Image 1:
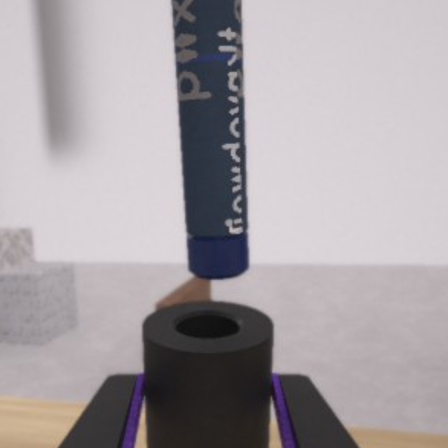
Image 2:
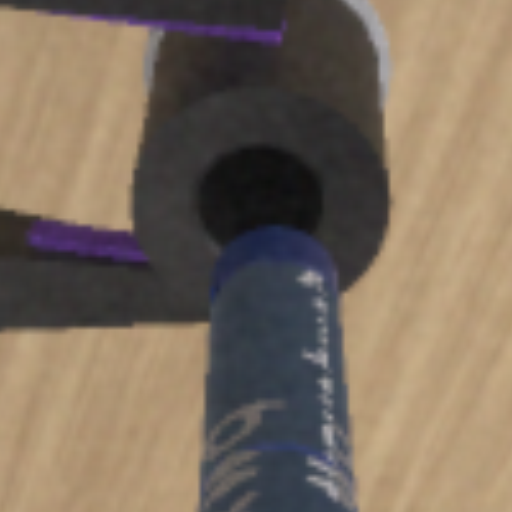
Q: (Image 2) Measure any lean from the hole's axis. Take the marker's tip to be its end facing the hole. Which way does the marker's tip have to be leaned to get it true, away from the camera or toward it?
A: Toward
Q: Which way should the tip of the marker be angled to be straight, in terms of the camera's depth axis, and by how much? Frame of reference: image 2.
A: Toward the camera, 2.9°
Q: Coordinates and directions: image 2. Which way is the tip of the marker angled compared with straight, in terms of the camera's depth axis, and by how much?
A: Away from the camera, 2.9°
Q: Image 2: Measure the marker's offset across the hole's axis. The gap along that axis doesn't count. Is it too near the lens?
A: No
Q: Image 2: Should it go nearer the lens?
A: Yes
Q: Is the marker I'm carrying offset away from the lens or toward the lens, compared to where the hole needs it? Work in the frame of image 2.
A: It's offset away from the lens.
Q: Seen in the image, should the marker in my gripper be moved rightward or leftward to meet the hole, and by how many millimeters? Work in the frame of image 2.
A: Leftward, 1.8 mm
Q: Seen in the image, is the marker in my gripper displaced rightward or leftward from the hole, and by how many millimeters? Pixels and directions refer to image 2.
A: Rightward, 1.8 mm
